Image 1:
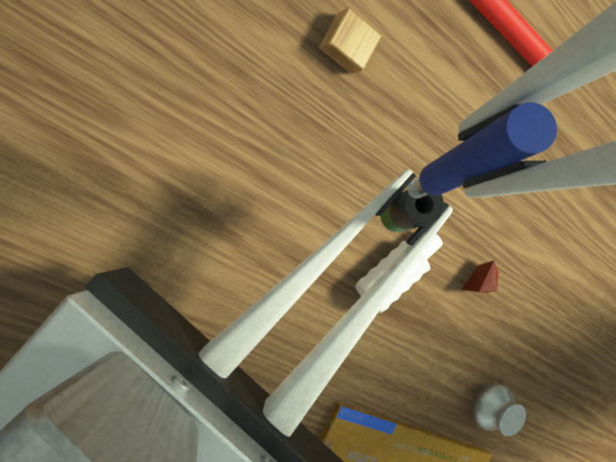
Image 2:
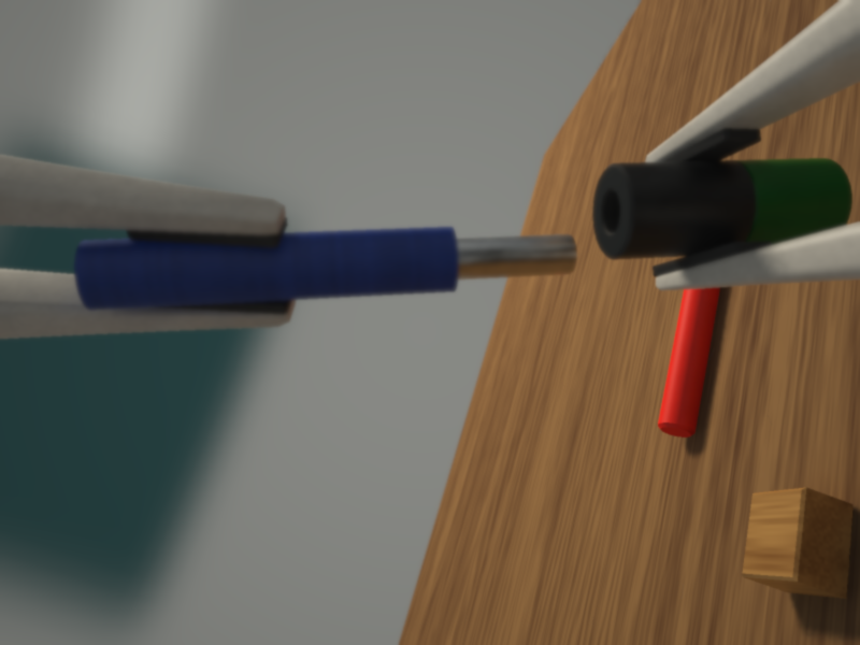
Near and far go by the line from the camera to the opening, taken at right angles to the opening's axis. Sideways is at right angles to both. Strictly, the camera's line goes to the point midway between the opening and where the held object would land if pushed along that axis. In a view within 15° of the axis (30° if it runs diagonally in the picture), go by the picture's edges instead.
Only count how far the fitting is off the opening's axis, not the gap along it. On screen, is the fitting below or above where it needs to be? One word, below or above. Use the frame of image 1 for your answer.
above
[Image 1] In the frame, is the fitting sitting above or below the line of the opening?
Above
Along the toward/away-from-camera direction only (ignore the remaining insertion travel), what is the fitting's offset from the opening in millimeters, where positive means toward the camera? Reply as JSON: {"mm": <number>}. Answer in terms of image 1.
{"mm": 2}
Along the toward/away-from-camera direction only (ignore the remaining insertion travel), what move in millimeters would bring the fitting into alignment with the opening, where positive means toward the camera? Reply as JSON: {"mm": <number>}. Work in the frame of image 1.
{"mm": -2}
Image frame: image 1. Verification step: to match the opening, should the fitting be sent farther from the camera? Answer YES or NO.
YES
